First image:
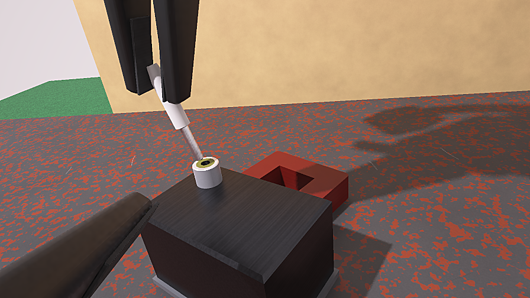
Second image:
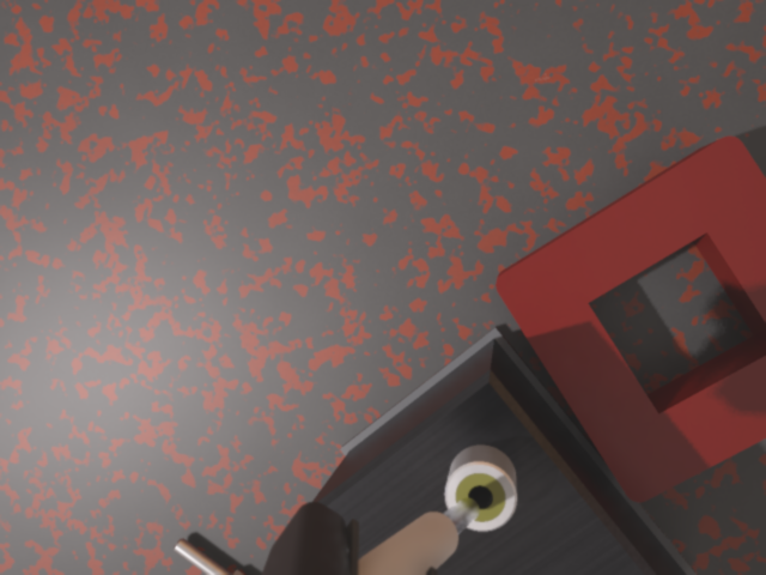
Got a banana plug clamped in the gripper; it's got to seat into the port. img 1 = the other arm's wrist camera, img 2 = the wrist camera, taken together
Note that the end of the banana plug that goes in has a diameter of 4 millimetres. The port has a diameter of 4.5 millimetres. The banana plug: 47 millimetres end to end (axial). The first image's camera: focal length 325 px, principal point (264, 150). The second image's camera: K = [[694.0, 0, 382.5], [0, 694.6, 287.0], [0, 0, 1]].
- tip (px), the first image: (200, 159)
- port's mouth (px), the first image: (205, 163)
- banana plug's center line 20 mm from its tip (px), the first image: (180, 121)
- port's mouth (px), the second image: (480, 497)
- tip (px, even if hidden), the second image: (469, 508)
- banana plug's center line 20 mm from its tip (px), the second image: (431, 539)
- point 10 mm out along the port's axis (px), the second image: (478, 520)
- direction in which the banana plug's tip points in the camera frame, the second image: [0.39, 0.07, 0.92]
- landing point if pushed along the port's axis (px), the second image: (470, 502)
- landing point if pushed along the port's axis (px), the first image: (201, 164)

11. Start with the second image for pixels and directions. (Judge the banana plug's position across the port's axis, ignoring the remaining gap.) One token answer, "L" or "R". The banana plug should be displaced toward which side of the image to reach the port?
R

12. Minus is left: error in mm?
-1.7 mm

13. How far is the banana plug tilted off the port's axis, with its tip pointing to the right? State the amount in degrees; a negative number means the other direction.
14

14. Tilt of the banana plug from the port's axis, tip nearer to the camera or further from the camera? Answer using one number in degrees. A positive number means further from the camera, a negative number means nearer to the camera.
7

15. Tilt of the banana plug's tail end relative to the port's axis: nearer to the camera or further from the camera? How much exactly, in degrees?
7 degrees nearer

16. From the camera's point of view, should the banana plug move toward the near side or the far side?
Toward the near side.

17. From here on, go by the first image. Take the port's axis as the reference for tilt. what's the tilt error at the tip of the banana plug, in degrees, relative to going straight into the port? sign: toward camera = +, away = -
+8°

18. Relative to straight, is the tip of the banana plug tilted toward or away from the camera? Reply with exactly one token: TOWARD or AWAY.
TOWARD
